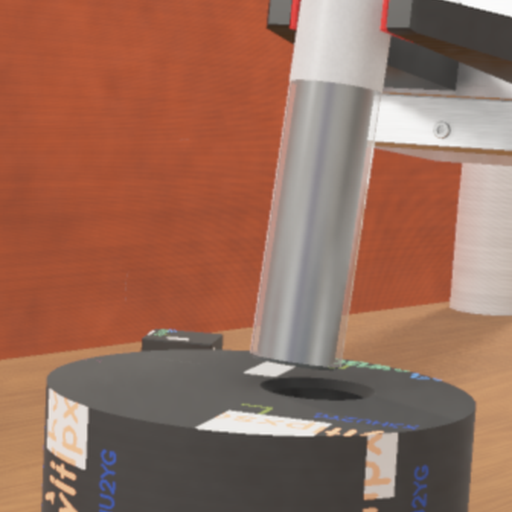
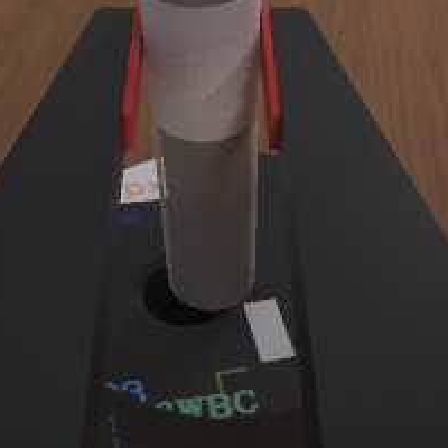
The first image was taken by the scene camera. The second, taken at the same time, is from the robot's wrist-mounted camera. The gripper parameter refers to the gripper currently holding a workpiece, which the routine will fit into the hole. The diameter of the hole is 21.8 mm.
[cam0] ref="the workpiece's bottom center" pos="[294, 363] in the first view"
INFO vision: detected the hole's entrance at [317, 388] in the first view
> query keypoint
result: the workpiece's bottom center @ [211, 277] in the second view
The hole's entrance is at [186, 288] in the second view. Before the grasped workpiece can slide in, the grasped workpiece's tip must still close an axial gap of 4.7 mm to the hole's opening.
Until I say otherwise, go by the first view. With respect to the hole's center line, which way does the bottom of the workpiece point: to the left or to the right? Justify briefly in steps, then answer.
Bottom at [294, 363]
50 mm back along its center line: [327, 141]
If it were straight, that would be at [308, 138]
The difference has a component of 19.5 px to the right
At about 4.55 px/mm, that's 19.5 / 4.55 = 4.3 mm
Its back end leans asin(4.3 / 50) = 5° that way, so its bottom points to the left
=> Left

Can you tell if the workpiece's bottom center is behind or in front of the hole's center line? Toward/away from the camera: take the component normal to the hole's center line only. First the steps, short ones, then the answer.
The first view: bottom at [294, 363], hole at [317, 388]
The second view: bottom at [211, 277], hole at [186, 288]
Let g be the gap along the axis, d the offset away from the first view's camera, and s the offset to the right in the first view
s ≈ -5.4 mm
In the first view it looks 5.1 mm out along the axis: 0.98 g + 0.19 d = 5.1
In the second view it looks 2.7 mm out along the axis: 0.64 g - 0.7 d - 0.33 s = 2.7
Solving: g = 4.6 mm, d = 2.9 mm
=> Behind

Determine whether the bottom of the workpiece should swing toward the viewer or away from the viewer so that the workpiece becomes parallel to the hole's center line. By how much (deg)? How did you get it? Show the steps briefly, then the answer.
If it were straight, the workpiece would be seen about 80° from end-on
It's seen about 86° from end-on
Its back end leans 86 - 80 = 6° away from the viewer, so its bottom points toward the viewer
=> Away, 6°

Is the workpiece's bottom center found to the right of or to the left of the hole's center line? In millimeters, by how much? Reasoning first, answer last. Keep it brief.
Bottom at [294, 363], hole at [317, 388]
Gap along the axis ≈ 4.7 mm
Pushed straight in, it lands at [293, 384]
Its miss has a component of 24.6 px to the left
Scale that way ≈ 4.51 px/mm
Offset = 24.6 / 4.51 = 5.5 mm
=> Left, 5.5 mm
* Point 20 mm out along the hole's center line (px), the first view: [323, 298]
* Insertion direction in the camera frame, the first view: [-0.05, 0.99, 0.13]
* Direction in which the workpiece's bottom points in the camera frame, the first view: [-0.14, 0.99, 0.03]
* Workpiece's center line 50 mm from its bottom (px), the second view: [206, 144]
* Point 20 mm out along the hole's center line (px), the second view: [184, 235]
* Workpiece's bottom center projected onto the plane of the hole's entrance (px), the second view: [211, 289]

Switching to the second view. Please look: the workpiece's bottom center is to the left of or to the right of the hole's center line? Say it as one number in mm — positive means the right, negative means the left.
+6.2
